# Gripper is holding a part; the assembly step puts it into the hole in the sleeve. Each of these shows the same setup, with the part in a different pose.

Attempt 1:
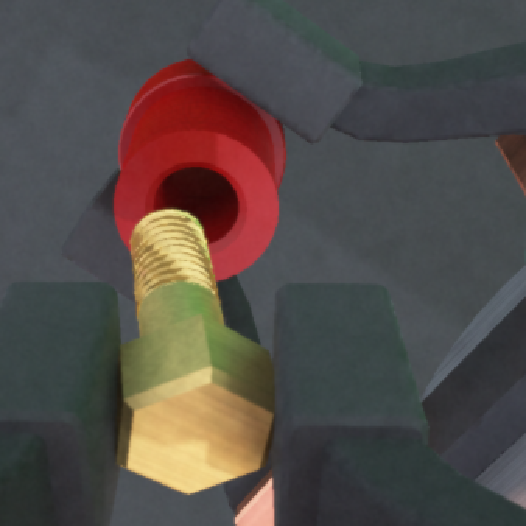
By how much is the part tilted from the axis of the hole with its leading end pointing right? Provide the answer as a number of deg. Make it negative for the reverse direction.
-10
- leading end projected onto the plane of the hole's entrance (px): (172, 210)

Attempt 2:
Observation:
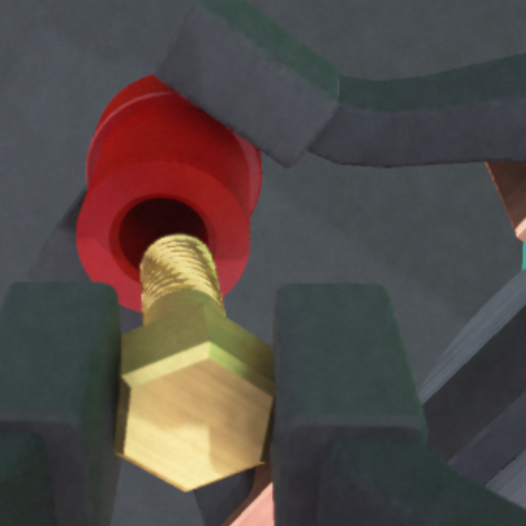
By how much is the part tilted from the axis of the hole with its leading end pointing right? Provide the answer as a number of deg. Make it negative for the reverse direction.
-6
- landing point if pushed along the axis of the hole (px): (177, 263)
